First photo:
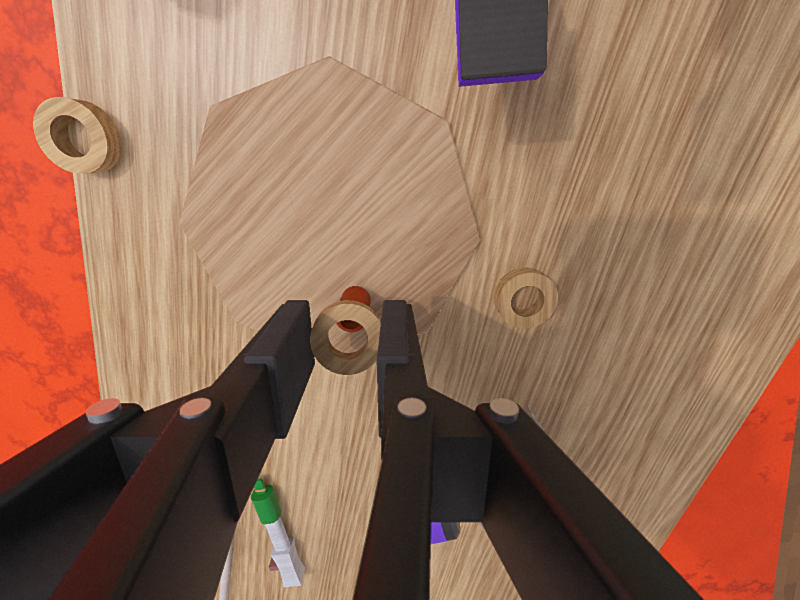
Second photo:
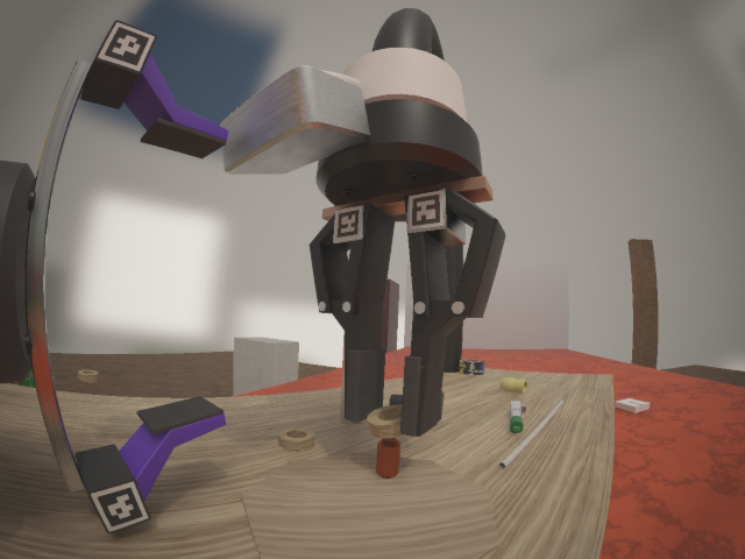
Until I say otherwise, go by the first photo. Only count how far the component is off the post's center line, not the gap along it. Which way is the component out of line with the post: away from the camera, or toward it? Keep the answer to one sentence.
It is out of line away from the camera.
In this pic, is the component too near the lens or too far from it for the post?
Too far
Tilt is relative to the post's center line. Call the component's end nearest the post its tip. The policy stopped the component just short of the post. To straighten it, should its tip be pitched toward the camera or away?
Its tip should be pitched toward the camera.
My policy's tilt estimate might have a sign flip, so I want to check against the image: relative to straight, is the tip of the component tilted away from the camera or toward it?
The tip is tilted away from the camera.
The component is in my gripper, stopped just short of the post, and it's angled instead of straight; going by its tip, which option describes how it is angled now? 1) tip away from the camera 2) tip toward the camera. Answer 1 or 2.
1
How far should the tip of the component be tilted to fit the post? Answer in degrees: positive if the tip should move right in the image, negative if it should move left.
+2.5°
